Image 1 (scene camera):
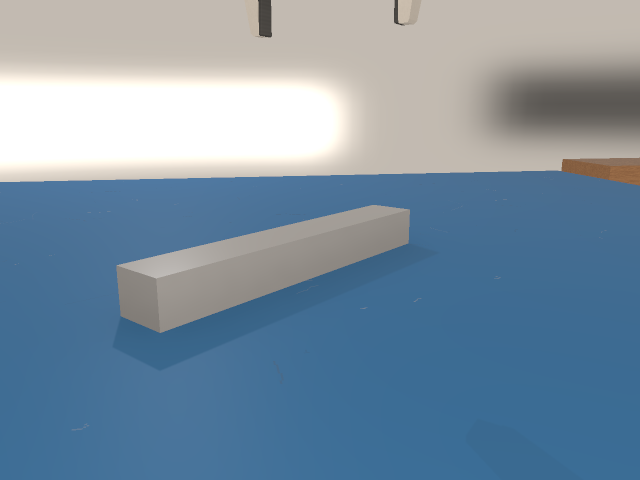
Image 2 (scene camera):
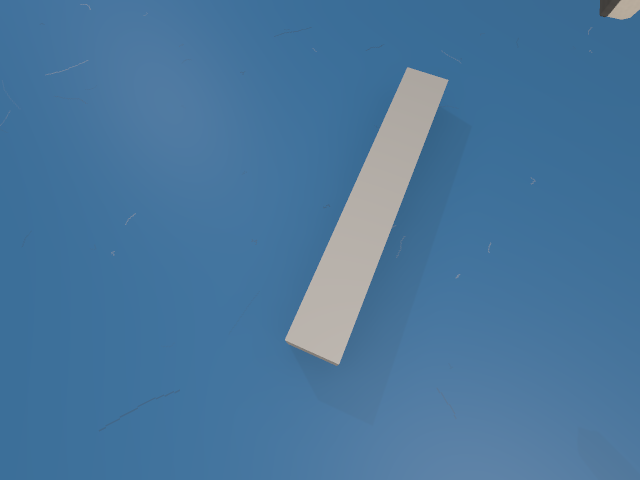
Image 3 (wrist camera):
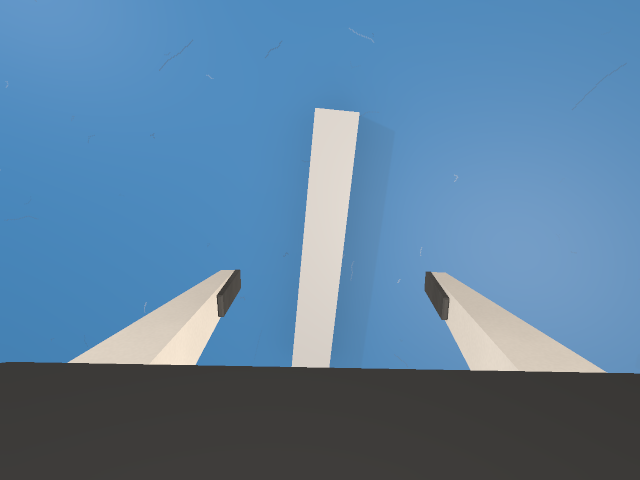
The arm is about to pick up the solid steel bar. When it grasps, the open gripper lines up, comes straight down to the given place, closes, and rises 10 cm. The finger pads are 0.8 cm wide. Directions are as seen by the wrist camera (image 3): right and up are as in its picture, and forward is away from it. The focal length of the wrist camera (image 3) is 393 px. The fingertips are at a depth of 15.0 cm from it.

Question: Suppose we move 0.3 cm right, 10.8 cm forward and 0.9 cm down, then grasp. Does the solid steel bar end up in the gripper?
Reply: Yes
